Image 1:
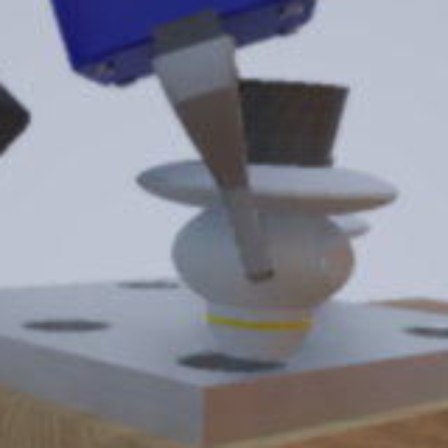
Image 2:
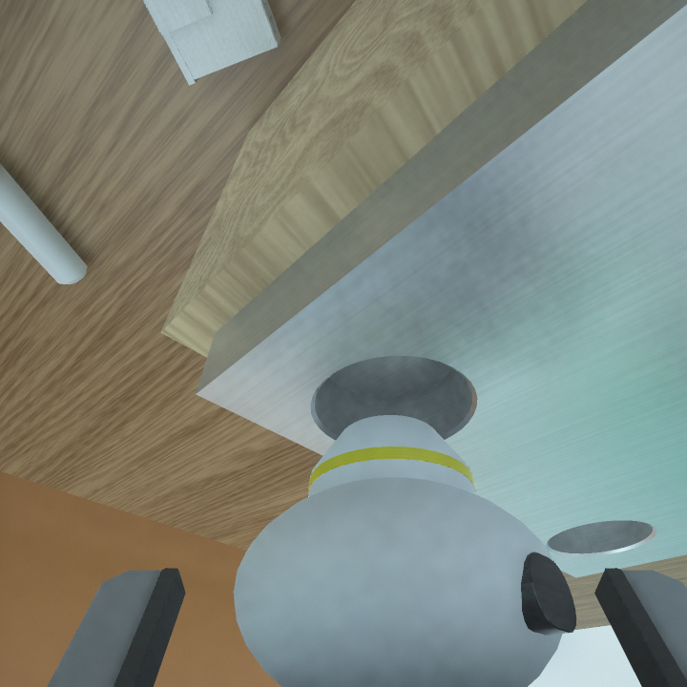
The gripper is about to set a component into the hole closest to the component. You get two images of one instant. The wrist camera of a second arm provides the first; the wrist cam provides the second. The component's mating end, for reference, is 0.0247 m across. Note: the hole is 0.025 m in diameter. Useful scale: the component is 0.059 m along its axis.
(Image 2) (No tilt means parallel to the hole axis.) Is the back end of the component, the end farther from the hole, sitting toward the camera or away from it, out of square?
Away from it

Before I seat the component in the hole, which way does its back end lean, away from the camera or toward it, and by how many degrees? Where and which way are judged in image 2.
Away from the camera, by 2 degrees.

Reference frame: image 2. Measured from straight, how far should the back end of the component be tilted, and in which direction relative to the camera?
2°, toward the camera

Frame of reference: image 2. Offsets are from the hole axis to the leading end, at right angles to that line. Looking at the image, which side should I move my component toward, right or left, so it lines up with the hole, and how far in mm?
Right, 1.1 mm

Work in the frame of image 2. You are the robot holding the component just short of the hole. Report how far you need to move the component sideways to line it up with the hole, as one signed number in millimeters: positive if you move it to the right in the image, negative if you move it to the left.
+1.1 mm

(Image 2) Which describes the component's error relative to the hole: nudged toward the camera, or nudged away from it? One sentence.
It's nudged away from the camera.
